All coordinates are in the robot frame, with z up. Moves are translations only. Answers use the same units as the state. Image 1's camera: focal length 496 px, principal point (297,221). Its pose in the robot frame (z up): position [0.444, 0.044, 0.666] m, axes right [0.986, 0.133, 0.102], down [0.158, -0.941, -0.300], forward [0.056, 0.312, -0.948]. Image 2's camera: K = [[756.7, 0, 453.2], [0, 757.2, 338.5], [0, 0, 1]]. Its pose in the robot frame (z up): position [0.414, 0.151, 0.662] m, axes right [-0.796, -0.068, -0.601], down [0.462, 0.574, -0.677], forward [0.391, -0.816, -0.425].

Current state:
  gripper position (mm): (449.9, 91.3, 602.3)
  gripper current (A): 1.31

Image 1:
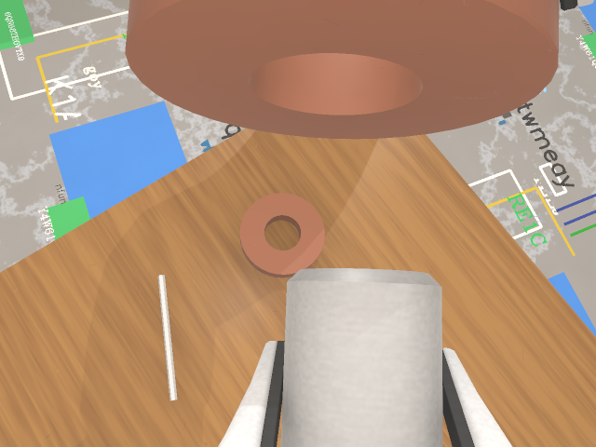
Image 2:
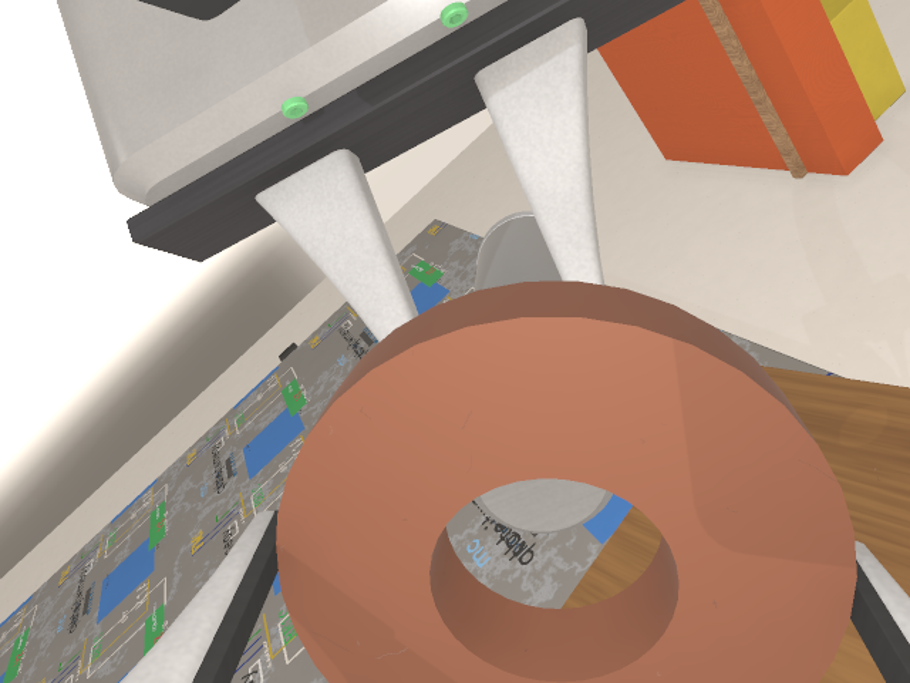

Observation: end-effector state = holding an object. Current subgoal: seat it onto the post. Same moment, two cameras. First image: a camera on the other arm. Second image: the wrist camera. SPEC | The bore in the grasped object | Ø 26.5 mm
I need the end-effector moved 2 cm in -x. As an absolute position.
(429.9, 91.3, 602.3)
